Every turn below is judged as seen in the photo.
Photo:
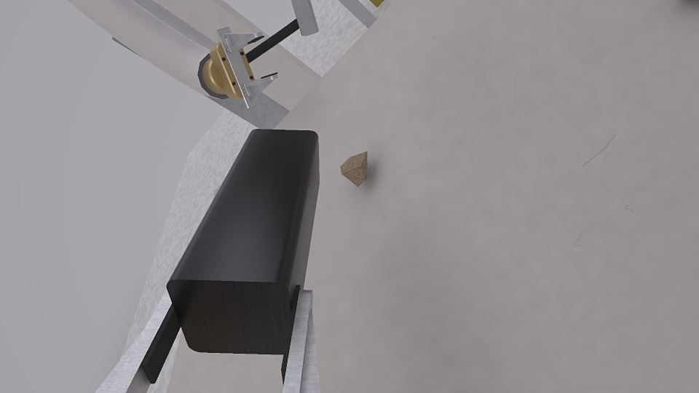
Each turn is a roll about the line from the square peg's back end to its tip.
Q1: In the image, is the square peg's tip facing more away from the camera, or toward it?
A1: away
